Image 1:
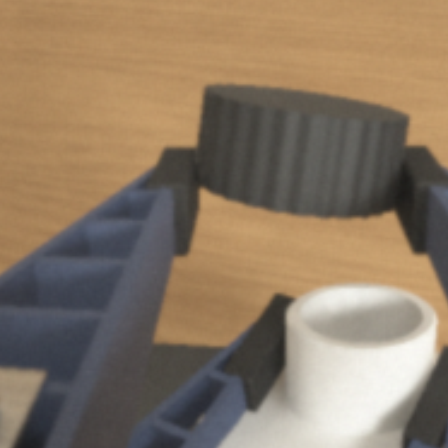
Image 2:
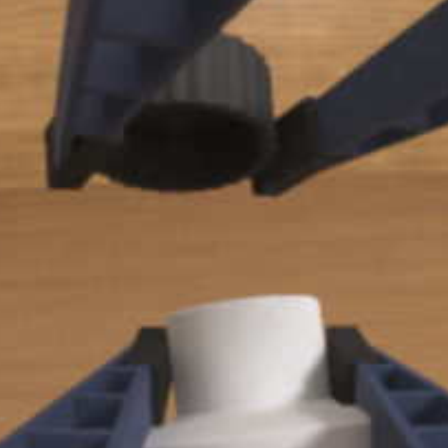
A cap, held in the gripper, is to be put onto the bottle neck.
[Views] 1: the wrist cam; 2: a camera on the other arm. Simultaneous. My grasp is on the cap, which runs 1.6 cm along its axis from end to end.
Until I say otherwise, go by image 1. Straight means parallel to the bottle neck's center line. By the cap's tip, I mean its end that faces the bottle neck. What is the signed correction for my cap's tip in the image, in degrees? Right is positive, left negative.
8°
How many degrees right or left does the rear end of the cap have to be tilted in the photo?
8° left.
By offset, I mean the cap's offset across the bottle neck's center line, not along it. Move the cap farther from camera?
Yes
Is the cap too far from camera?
No
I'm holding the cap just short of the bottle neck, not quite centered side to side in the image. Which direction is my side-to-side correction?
Rightward.
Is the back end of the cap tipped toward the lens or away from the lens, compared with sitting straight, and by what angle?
Away from the lens, 6°
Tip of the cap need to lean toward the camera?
No
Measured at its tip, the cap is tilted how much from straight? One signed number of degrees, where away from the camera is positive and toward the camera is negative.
-6°
